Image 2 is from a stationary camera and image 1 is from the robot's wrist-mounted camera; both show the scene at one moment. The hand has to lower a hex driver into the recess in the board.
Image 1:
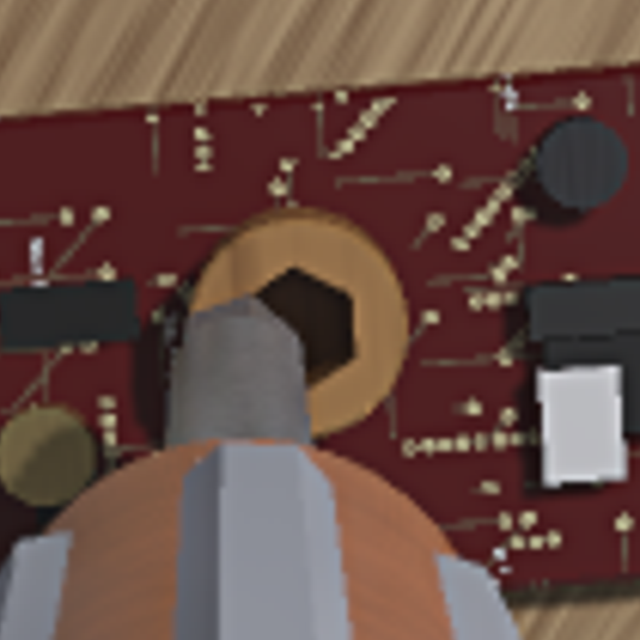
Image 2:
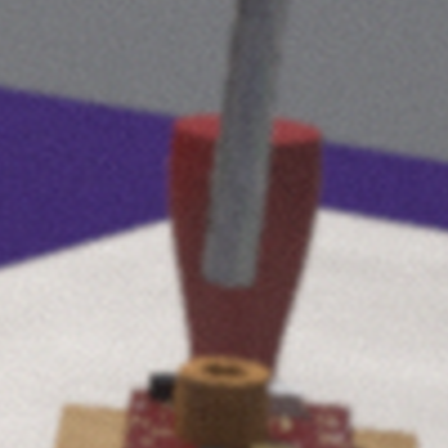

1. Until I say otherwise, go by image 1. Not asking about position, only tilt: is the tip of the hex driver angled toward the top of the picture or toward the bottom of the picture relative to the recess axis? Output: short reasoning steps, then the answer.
Tip at [237, 355]
50 mm back along its center line: [239, 519]
If it were straight, that would be at [232, 465]
The difference has a component of 54.8 px toward the bottom of the picture
At about 18.24 px/mm, that's 54.8 / 18.24 = 3.0 mm
Its back end leans asin(3.0 / 50) = 3° that way, so its tip points toward the top of the picture
So: up
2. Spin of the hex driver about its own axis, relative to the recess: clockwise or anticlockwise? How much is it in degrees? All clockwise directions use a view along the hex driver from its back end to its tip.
clockwise, 16 deg
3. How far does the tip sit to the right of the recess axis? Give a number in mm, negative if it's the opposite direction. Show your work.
Tip at [237, 355], recess at [297, 330]
Gap along the axis ≈ 16.2 mm
Pushed straight in, it lands at [238, 328]
Its miss has a component of 59.4 px to the left
Scale that way ≈ 14.03 px/mm
Offset = 59.4 / 14.03 = 4.2 mm
So: -4.2
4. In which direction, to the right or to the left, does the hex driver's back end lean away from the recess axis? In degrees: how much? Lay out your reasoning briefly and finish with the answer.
Tip at [237, 355]
50 mm back along its center line: [239, 519]
If it were straight, that would be at [232, 465]
The difference has a component of 6.9 px to the right
At about 18.46 px/mm, that's 6.9 / 18.46 = 0.4 mm
Its back end leans asin(0.4 / 50) = 0° that way
So: 0 deg
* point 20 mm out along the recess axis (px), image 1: [301, 364]
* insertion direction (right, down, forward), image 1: [0.01, -0.16, 0.99]
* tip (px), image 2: [227, 281]
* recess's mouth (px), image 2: [224, 370]
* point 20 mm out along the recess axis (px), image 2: [231, 253]
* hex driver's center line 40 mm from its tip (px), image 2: [256, 46]
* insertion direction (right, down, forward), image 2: [-0.04, 0.99, 0.12]
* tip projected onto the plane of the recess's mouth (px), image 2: [221, 376]
